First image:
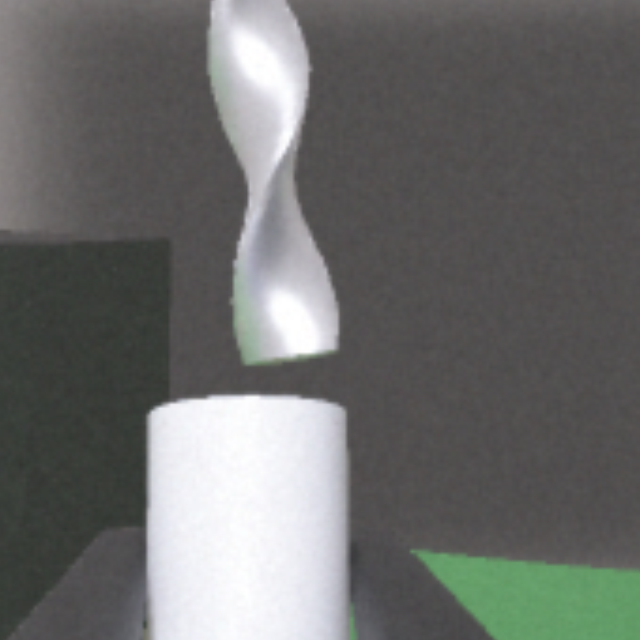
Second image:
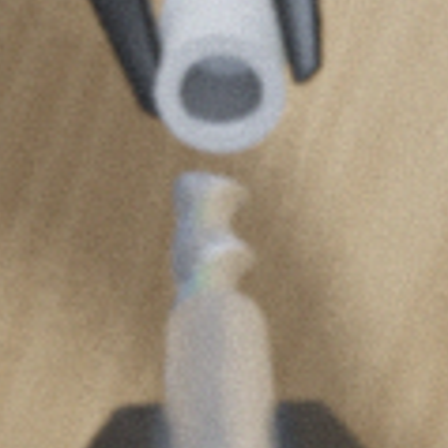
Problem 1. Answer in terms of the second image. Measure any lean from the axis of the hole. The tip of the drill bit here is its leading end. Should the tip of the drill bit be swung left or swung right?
It should be swung right.
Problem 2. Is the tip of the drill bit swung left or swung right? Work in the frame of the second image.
It's swung left.
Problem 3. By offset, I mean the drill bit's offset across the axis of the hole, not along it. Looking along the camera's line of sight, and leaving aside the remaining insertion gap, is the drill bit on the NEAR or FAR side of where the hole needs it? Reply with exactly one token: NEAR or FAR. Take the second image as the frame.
FAR
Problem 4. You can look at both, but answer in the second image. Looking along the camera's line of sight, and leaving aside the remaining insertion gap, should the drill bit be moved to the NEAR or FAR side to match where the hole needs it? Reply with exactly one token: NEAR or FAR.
NEAR
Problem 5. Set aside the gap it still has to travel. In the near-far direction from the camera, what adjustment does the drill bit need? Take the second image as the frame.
Move it nearer the camera.
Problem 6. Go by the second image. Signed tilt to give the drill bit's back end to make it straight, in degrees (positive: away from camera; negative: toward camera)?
+8°
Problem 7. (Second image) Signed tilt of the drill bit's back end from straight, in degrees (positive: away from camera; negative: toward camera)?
-8°
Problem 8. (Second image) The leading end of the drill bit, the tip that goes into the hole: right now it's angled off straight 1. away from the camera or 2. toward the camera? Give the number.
1
